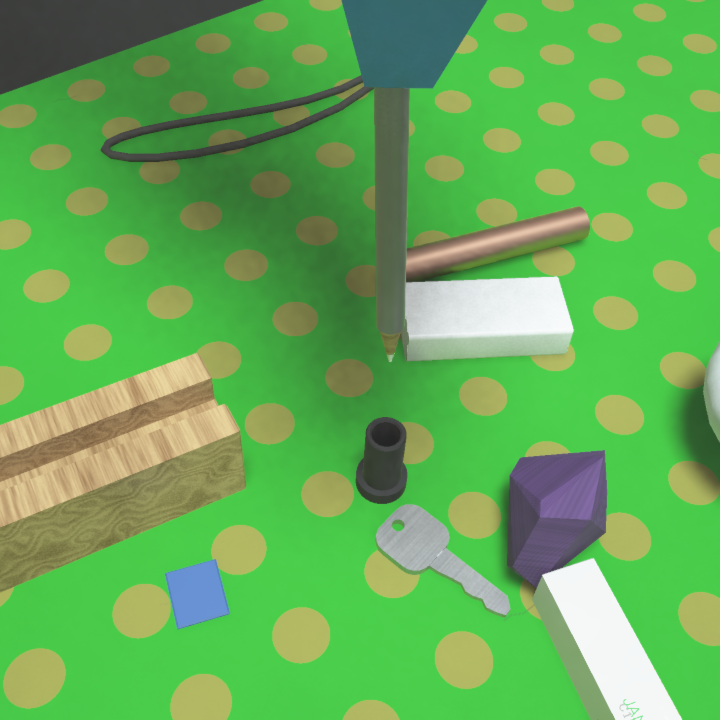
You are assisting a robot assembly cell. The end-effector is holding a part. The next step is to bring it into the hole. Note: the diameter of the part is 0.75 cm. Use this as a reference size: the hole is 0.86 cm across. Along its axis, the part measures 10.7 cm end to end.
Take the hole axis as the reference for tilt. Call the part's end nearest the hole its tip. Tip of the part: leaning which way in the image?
Right

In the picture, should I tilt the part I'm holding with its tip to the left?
Yes

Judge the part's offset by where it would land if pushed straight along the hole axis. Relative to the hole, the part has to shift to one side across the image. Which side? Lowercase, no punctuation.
right

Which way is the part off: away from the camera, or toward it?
away

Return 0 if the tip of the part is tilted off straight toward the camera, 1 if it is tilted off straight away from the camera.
0

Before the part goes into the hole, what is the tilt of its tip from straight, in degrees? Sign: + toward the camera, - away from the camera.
+6°

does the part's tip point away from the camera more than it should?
no
